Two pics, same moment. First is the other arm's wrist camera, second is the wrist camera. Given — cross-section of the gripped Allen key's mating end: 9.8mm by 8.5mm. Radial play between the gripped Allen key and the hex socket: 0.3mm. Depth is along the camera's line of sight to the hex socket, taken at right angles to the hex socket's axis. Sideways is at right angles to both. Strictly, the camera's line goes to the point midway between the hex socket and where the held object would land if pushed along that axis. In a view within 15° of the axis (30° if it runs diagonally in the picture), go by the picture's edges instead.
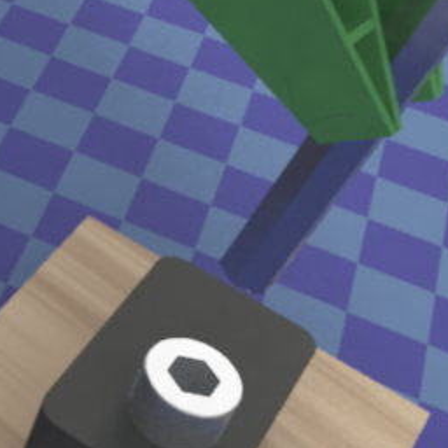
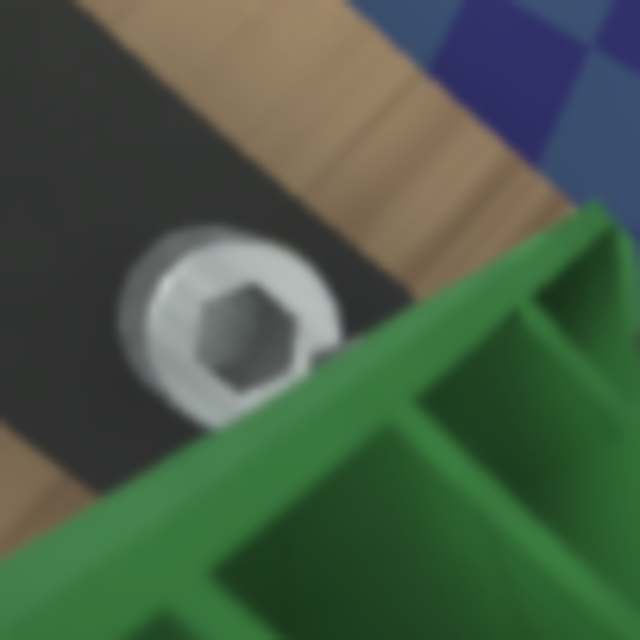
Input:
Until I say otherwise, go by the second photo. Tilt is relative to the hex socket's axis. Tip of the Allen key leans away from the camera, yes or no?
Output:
Yes
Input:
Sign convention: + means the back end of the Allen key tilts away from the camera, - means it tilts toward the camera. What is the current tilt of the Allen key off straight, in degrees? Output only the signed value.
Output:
-7
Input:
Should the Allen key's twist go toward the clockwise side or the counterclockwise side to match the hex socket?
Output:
counterclockwise
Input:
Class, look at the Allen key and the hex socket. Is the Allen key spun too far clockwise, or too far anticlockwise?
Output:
clockwise
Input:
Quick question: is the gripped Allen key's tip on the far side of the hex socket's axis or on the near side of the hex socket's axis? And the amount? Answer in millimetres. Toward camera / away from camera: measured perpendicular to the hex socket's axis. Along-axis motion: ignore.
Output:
0.0 mm
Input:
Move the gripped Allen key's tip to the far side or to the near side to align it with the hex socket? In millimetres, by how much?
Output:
0.0 mm
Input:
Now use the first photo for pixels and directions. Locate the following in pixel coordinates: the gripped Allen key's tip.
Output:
[244, 275]
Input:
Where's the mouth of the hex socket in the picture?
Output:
[193, 375]
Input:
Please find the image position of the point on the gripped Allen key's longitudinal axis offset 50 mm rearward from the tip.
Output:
[409, 47]
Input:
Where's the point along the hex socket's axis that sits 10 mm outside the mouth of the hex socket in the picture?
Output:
[210, 341]
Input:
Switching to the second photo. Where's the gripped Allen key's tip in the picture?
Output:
[357, 397]
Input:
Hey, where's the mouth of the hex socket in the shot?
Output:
[246, 338]
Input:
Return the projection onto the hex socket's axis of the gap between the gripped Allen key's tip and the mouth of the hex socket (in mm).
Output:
28.0 mm
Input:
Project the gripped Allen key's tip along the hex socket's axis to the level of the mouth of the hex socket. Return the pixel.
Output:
[246, 338]
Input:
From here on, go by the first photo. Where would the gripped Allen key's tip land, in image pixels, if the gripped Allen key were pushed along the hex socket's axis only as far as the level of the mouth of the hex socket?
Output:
[193, 375]
